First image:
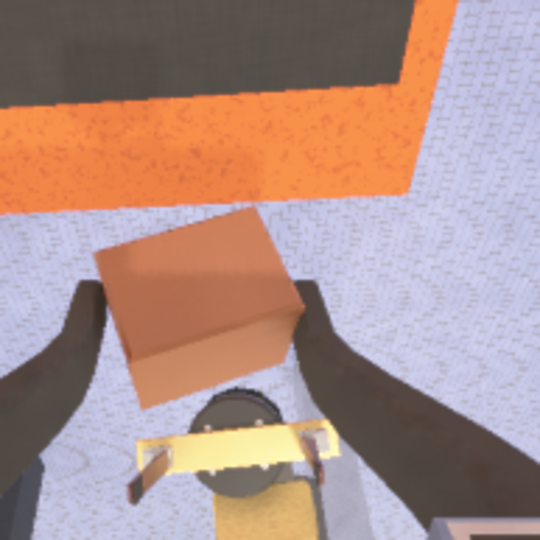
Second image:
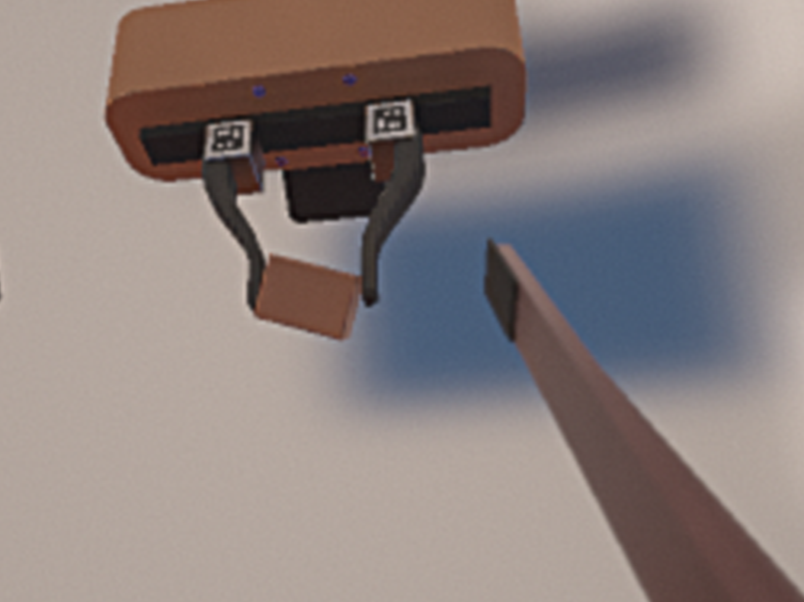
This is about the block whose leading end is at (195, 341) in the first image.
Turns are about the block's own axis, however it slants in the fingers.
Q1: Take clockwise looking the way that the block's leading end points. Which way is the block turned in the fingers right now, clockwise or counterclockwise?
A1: counterclockwise

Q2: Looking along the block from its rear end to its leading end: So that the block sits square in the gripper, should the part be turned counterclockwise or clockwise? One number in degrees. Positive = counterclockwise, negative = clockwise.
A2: -19

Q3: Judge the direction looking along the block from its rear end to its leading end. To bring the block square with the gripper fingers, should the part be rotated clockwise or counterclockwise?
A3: clockwise

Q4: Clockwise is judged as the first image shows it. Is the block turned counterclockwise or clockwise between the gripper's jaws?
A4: counterclockwise
